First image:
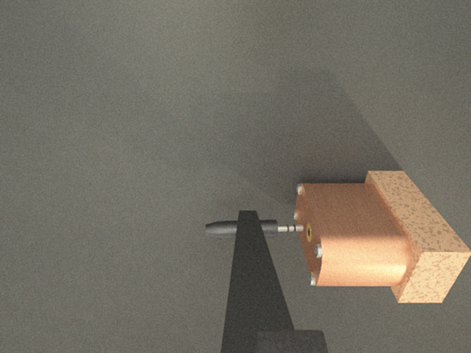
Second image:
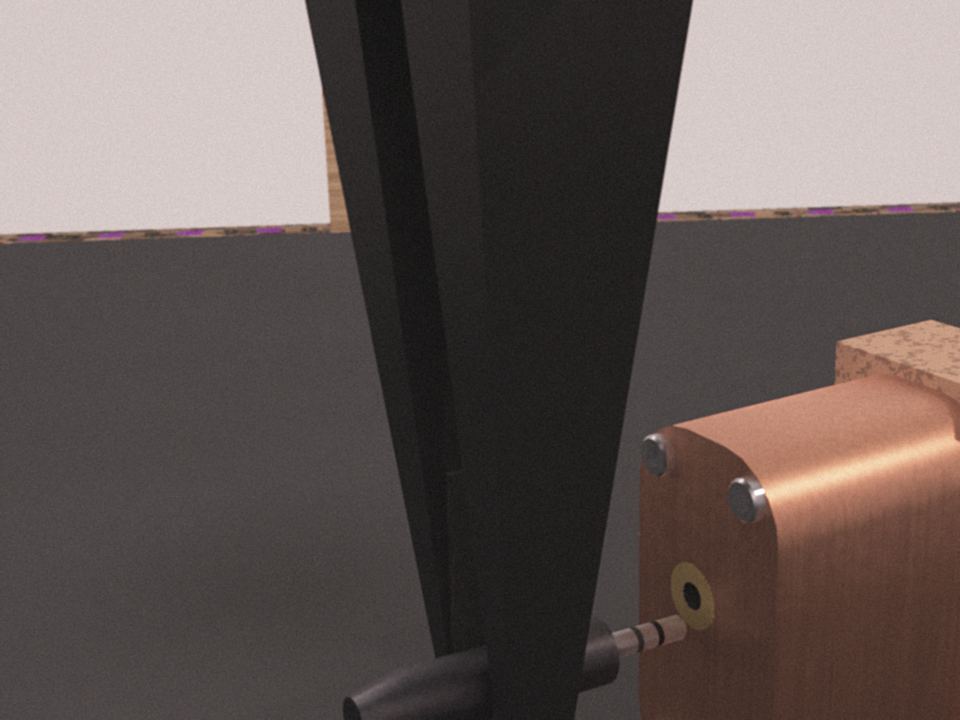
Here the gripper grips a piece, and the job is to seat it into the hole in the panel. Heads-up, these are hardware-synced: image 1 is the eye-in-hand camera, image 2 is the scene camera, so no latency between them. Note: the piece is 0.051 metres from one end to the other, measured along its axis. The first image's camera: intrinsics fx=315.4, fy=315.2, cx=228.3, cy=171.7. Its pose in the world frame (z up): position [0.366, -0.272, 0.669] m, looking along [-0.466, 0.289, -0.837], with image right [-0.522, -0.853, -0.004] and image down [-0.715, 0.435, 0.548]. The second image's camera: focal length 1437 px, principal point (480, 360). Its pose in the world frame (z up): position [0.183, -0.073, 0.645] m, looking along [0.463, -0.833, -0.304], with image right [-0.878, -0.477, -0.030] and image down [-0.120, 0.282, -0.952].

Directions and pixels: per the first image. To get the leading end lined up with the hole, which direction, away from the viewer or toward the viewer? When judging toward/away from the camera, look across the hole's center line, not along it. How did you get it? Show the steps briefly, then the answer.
The first image: leading end at (303, 227), hole at (308, 232)
The second image: leading end at (681, 626), hole at (692, 596)
Let g be the gap along the axis, d the offset away from the first image's camera, and s the offset downward in the first image
s ≈ -2.4 mm
In the first image it looks 2.9 mm out along the axis: 0.97 g + 0.24 d = 2.9
In the second image it looks 3.5 mm across the axis (down is positive): 0.98 d - 0.18 s = 3.5
Solving: g = 2.2 mm, d = 3.1 mm
Final answer: Toward
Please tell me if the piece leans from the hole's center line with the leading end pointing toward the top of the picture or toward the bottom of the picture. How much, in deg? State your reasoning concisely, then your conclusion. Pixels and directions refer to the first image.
Leading end at (303, 227)
50 mm back along its center line: (207, 230)
If it were straight, that would be at (207, 227)
The difference has a component of 2.9 px toward the bottom of the picture
At about 1.94 px/mm, that's 2.9 / 1.94 = 1.5 mm
Its tail end leans asin(1.5 / 50) = 2° that way, so its leading end points toward the top of the picture
Final answer: Up, 2°
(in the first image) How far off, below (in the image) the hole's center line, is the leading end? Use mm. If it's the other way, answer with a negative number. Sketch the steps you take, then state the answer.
Leading end at (303, 227), hole at (308, 232)
Gap along the axis ≈ 2.2 mm
Pushed straight in, it lands at (307, 227)
Its miss has a component of 4.7 px toward the top of the picture
Scale that way ≈ 1.96 px/mm
Offset = 4.7 / 1.96 = 2.4 mm
Final answer: -2.4
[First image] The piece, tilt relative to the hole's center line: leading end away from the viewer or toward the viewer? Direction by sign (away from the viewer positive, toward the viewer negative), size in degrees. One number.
2
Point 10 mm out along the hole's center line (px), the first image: (289, 232)
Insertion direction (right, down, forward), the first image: [1.00, 0.00, 0.00]
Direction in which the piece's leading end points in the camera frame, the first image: [1.00, -0.02, 0.03]
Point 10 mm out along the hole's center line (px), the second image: (634, 614)
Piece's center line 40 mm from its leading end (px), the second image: (431, 698)
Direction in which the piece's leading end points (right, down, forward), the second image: [0.86, -0.14, 0.48]
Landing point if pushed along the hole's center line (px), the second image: (693, 622)
